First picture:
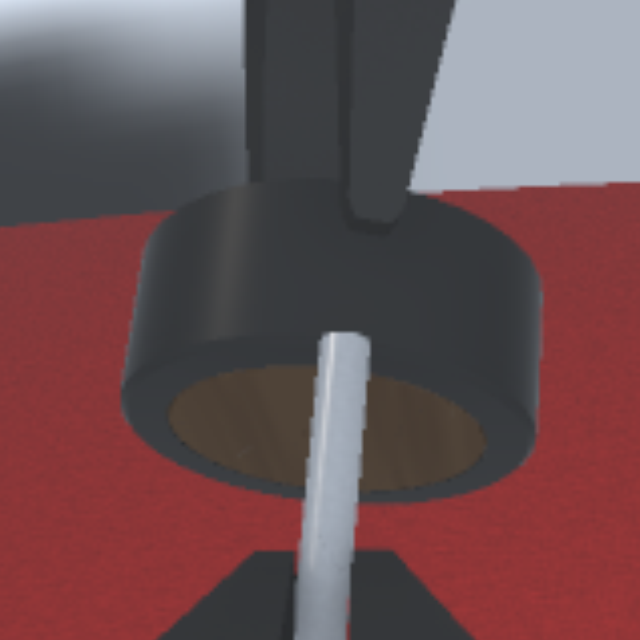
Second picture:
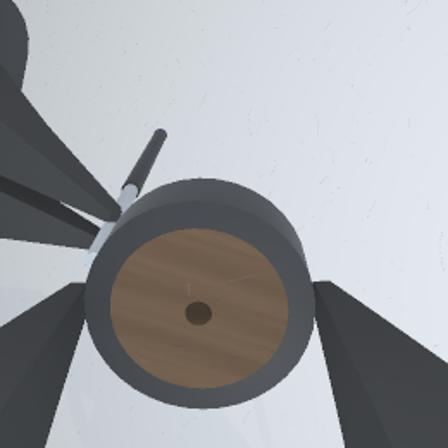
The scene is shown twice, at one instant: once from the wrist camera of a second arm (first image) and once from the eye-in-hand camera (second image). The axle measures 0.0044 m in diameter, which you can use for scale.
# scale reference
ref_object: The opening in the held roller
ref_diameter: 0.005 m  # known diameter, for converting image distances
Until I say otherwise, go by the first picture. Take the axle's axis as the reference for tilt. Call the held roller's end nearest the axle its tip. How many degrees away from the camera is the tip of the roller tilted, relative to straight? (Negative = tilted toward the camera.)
2°

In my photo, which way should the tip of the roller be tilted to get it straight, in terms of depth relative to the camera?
Toward the camera

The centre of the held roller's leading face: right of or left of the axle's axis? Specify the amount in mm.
1.0 mm left

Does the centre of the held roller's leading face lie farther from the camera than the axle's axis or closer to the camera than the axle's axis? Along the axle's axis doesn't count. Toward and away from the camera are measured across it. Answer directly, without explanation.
Farther

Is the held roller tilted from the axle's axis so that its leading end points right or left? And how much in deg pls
0°
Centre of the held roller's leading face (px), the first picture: [326, 435]
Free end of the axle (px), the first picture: [345, 343]
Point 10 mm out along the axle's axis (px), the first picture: [354, 246]
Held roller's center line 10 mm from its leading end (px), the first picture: [335, 348]
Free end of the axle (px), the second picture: [94, 261]
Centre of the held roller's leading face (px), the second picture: [203, 277]
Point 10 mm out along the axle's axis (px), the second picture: [84, 280]
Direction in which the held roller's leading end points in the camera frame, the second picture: [0.04, -0.38, 0.92]
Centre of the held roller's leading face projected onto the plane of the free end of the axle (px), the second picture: [204, 274]
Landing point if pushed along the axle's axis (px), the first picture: [324, 450]
